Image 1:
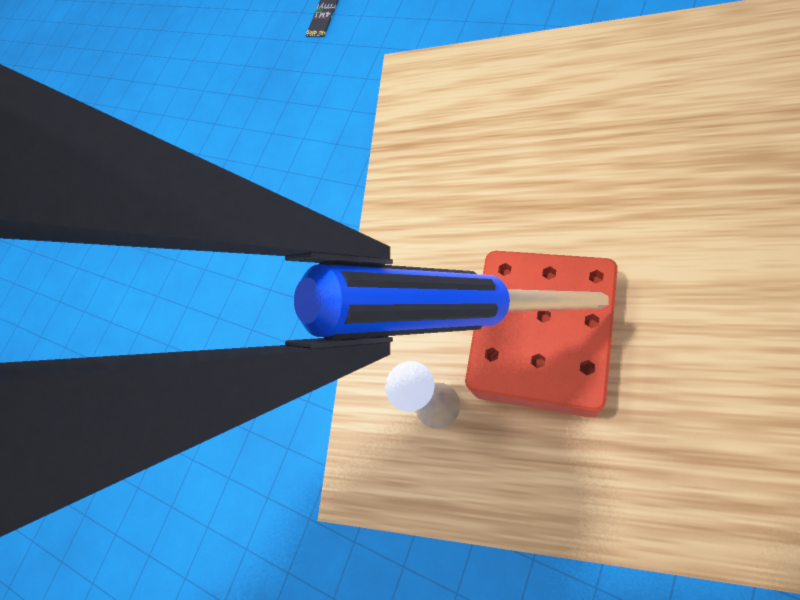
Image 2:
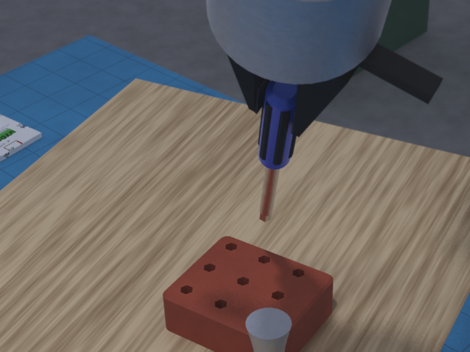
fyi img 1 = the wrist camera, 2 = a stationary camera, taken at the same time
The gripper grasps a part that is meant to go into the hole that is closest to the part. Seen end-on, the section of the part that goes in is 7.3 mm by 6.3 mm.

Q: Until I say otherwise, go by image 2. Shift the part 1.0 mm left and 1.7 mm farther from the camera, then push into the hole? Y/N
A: No. That move goes the wrong way. Swing the part's top 4 degrees left and 32 degrees farther from the camera, pivoting on its tip. Move the part 1.0 mm left and 1.7 mm closer to the camera. Then guide it straight in.
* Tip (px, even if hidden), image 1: (601, 300)
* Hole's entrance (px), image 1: (592, 320)
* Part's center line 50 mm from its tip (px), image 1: (543, 300)
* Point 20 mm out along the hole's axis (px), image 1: (594, 307)
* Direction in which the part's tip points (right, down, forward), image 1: [0.70, 0.00, 0.71]
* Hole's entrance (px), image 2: (264, 259)
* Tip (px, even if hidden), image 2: (265, 216)
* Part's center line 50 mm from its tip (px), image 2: (270, 182)
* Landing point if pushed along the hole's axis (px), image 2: (266, 257)
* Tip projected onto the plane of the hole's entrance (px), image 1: (596, 321)
